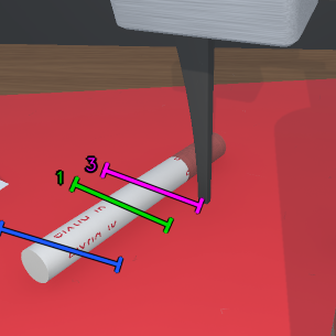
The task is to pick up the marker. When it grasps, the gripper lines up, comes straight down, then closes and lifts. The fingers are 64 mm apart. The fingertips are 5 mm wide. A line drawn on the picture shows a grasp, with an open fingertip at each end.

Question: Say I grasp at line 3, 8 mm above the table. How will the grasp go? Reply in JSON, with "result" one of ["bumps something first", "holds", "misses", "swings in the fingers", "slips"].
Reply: {"result": "holds"}
